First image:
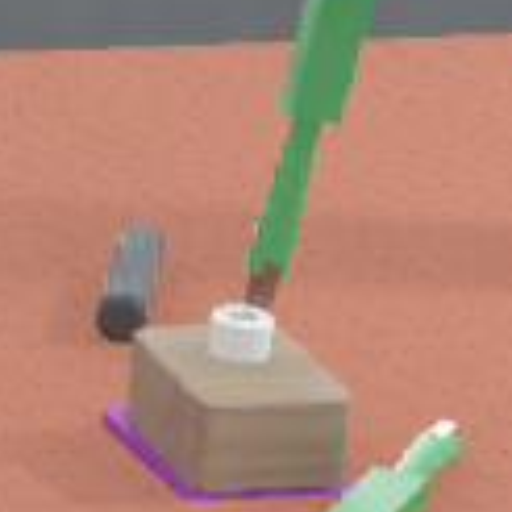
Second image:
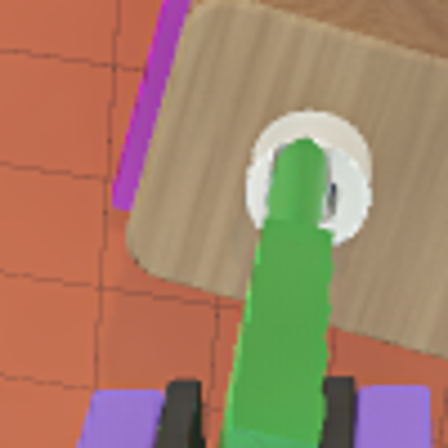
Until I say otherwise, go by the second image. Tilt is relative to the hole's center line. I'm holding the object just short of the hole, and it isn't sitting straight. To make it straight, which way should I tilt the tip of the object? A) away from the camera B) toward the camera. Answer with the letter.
B
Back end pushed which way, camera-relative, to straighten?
Away from the camera.
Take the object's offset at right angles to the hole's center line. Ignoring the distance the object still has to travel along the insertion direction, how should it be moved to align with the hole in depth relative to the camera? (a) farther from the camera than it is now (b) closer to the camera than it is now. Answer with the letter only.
a
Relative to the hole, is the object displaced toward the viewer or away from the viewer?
Toward the viewer
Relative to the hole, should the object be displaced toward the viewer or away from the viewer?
Away from the viewer
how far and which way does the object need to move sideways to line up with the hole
1.2 mm right
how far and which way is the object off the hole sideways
1.2 mm left
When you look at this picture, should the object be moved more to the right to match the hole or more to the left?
right
